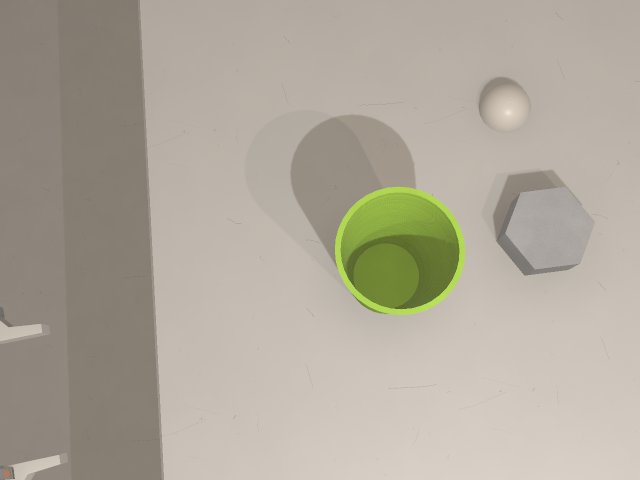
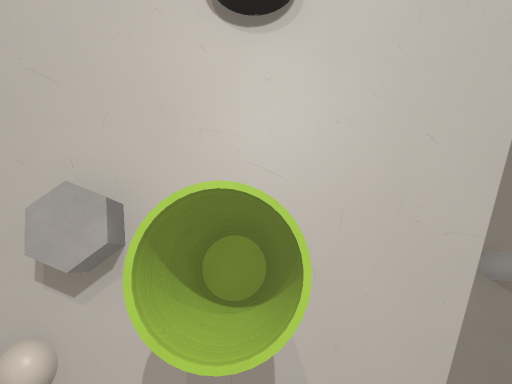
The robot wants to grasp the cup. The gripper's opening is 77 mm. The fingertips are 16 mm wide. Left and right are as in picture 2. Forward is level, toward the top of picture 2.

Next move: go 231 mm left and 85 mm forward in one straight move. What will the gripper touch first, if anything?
The cup
